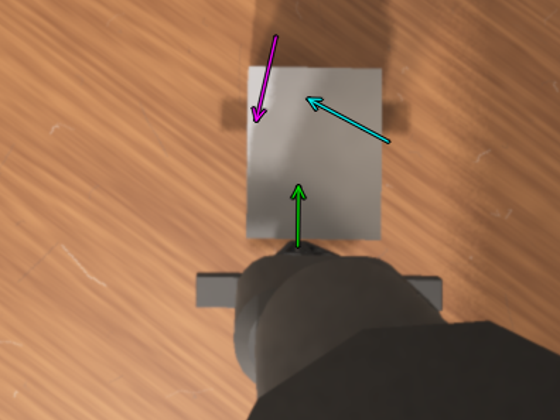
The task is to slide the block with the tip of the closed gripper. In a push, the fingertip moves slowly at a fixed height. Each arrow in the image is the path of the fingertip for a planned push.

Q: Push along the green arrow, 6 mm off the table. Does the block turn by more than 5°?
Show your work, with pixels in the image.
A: The push goes from (297, 246) to (298, 186).
In the image, it goes mostly up.
The center of mass is at (305, 149). Projected to the push's height, it's at (299, 147).
The push's line passes through the center of mass.
Pushing up, through the center of mass, slides it with almost no turn.
Answer: No.
